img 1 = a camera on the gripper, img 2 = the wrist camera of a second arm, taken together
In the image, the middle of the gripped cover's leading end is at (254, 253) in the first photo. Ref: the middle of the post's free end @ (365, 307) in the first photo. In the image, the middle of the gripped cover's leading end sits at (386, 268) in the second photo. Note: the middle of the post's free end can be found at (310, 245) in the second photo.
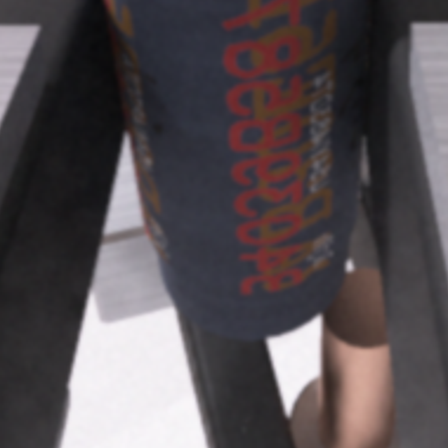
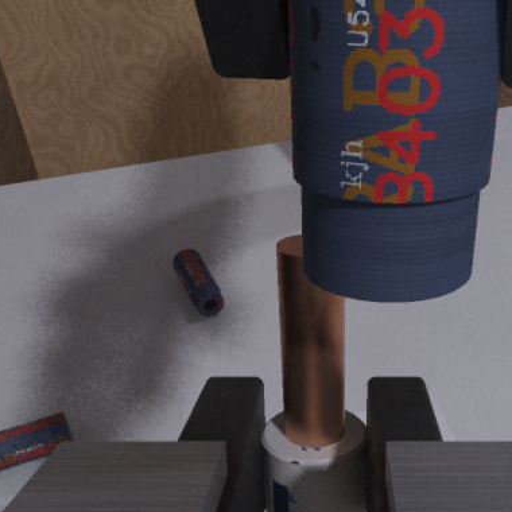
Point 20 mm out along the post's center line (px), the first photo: (372, 209)
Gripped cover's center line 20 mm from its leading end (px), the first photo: (247, 151)
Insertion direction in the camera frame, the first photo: [0.01, 0.69, 0.72]
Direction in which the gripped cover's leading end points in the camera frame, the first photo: [0.01, 0.69, 0.72]
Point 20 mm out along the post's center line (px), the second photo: (307, 93)
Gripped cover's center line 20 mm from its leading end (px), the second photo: (393, 105)
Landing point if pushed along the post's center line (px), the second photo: (386, 270)
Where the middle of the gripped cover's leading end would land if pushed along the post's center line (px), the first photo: (254, 254)
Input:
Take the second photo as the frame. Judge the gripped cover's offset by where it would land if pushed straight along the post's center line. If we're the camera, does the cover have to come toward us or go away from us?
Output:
away from us
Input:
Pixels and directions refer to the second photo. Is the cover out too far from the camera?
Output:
No
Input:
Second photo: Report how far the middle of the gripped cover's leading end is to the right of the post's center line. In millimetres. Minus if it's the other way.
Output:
+10.3
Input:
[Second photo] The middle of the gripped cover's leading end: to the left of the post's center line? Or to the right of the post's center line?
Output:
Right
